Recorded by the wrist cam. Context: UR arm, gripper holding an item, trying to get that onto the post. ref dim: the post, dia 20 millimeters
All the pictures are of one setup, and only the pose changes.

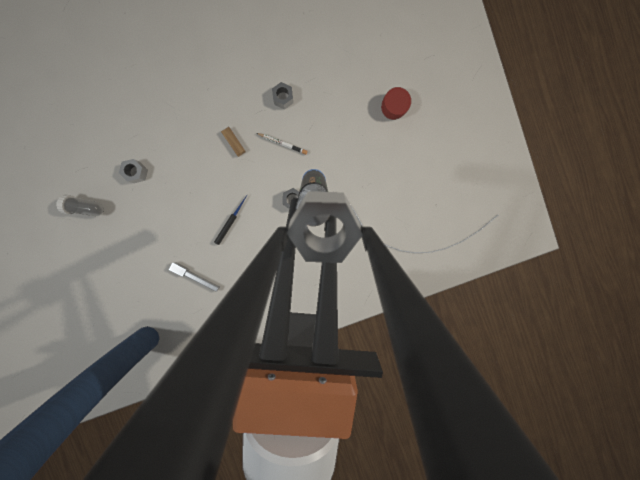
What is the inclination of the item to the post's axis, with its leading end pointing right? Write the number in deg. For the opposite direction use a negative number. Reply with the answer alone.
2.7

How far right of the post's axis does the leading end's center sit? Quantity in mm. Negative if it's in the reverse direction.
5.8

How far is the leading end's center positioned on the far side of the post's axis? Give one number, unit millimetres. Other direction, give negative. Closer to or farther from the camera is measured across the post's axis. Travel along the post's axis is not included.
3.2
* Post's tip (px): (313, 210)

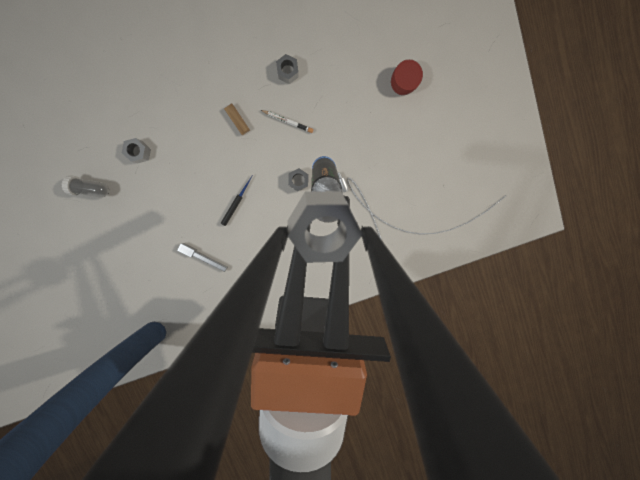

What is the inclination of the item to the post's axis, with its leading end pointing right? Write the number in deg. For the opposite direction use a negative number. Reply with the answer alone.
-5.0

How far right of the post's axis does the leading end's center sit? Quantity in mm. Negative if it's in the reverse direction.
-4.2

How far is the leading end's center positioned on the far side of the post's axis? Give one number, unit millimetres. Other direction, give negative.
2.0
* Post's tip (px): (328, 207)

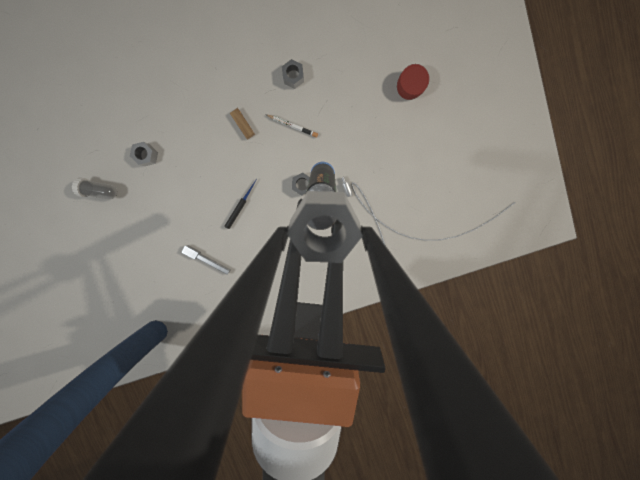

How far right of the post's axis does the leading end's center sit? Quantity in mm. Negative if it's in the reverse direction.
2.7

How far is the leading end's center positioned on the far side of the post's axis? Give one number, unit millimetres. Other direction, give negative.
-0.2
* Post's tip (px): (320, 215)

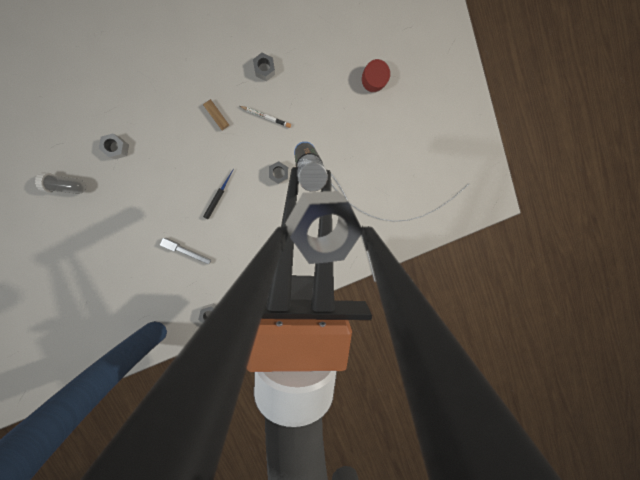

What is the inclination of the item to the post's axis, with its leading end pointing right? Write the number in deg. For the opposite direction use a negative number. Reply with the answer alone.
-7.4

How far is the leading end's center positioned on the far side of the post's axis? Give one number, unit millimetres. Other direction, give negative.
12.3
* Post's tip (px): (313, 177)

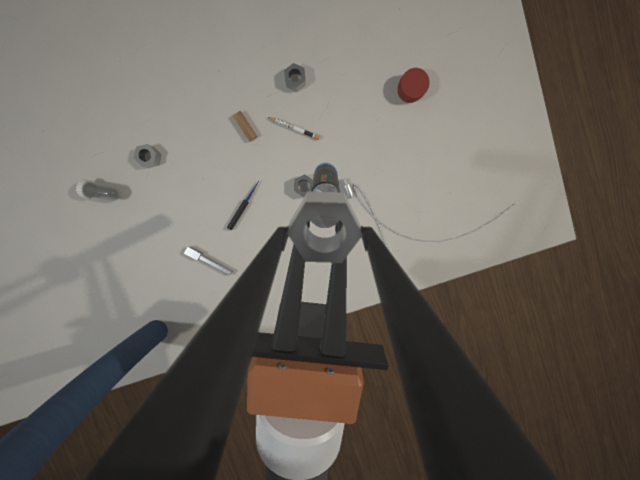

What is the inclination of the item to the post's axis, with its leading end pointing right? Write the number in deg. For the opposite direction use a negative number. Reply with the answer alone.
0.0

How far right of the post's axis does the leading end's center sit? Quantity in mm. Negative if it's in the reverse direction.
0.0

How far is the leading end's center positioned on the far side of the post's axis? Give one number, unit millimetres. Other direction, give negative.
0.0
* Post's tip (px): (325, 213)

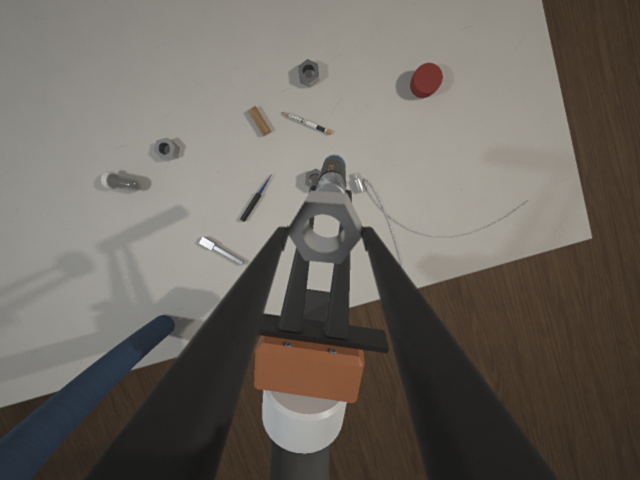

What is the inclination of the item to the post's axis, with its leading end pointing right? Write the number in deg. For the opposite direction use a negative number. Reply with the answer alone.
3.6

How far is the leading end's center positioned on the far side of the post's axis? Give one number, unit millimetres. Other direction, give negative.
3.8
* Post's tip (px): (329, 199)
